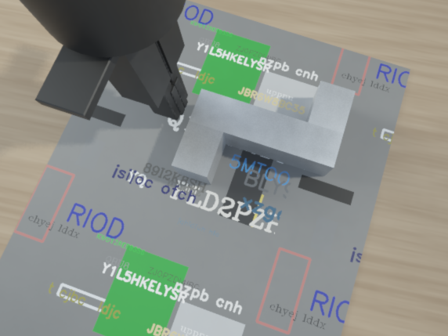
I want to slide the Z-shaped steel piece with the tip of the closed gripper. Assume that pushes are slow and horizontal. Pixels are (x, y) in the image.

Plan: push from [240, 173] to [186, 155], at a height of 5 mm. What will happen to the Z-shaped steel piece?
It slides, and turns clockwise by about 15° (seen from above).
